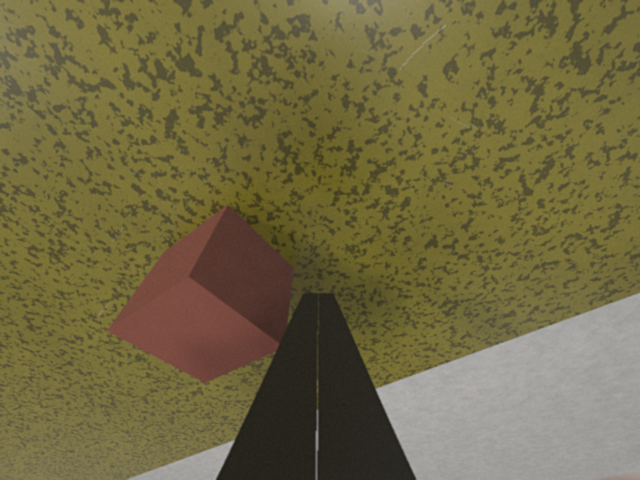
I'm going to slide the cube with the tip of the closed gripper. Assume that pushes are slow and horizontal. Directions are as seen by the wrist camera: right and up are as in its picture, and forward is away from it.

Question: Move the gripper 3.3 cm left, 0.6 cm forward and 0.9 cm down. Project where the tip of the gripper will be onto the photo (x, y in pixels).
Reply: [236, 315]

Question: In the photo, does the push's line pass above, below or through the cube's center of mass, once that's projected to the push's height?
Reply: Through it

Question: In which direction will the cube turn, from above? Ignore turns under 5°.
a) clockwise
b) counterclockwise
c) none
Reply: c

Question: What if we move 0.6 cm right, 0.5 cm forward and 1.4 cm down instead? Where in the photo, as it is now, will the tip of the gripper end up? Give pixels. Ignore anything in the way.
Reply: [334, 330]

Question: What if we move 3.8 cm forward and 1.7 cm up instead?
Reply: [318, 250]

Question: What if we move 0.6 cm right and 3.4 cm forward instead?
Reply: [330, 283]

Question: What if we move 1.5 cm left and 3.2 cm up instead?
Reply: [279, 213]

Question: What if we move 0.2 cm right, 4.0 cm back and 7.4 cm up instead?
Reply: [327, 19]

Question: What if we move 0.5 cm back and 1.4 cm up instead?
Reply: [318, 260]

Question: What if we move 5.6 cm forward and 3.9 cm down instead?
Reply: [318, 344]
